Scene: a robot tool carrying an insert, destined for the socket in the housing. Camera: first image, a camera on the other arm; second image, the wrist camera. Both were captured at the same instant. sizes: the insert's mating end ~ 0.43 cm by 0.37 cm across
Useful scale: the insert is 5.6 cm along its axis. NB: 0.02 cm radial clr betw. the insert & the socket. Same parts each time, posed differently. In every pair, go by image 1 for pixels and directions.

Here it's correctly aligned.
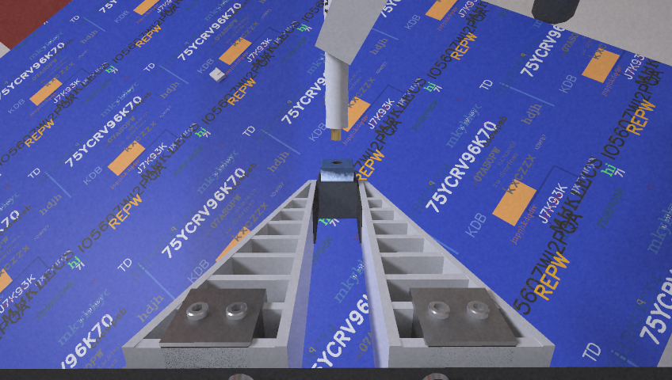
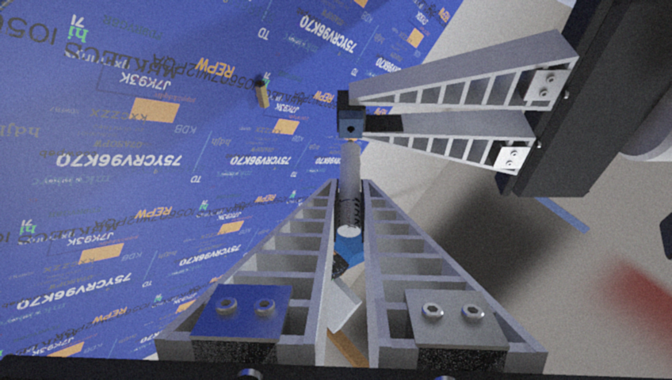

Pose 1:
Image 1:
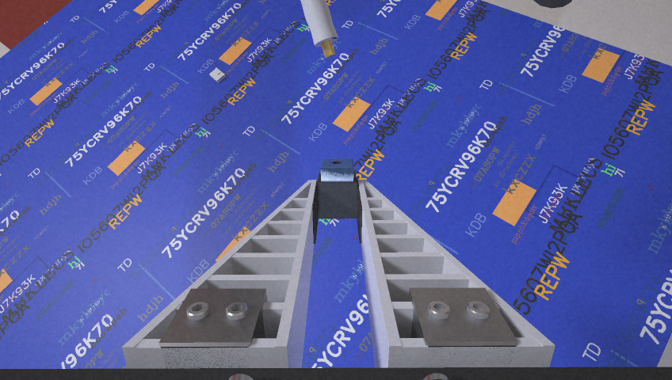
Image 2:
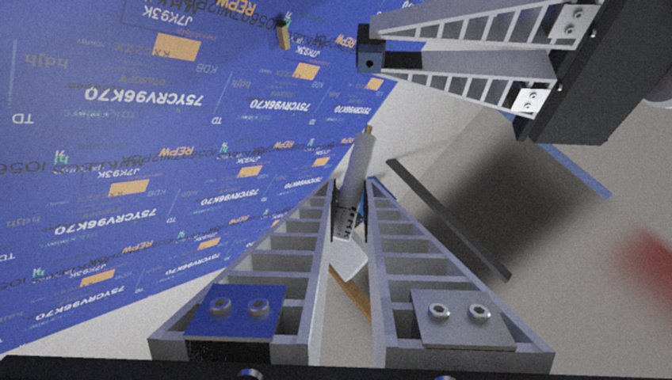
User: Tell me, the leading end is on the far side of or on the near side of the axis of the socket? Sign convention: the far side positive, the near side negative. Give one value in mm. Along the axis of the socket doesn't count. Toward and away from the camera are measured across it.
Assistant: -2.3

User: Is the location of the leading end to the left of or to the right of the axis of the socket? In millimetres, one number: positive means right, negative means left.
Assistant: -2.2

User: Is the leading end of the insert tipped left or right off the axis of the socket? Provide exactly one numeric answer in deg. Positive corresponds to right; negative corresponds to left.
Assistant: 18
